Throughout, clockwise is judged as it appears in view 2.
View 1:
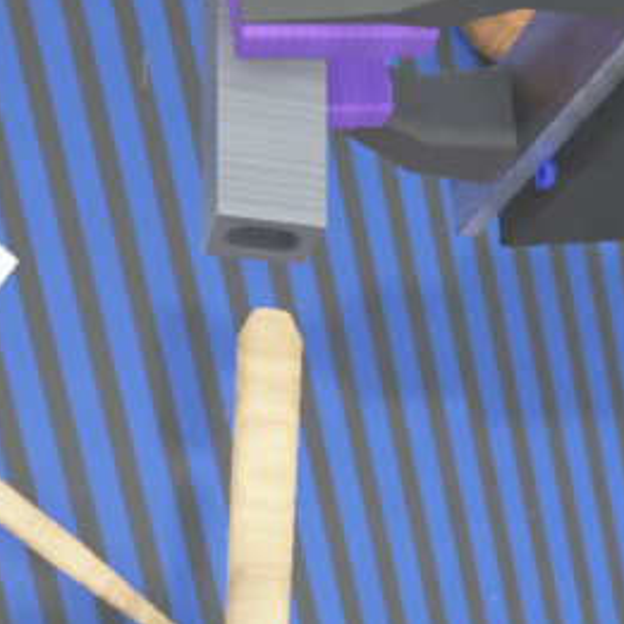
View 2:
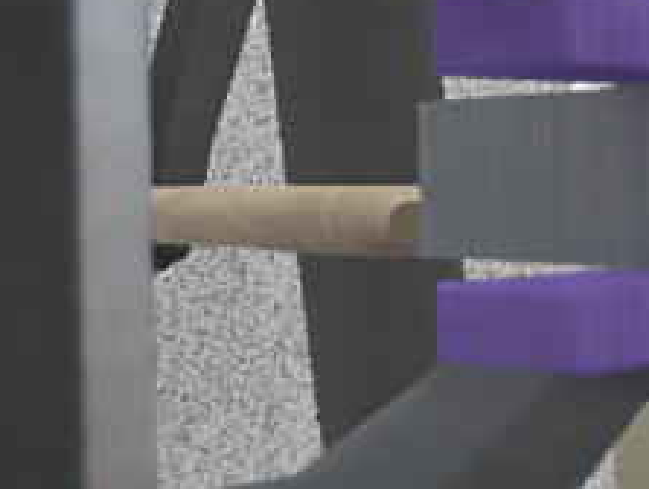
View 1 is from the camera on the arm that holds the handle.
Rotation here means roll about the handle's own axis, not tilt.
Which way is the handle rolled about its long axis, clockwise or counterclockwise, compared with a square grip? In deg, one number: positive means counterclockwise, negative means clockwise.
13
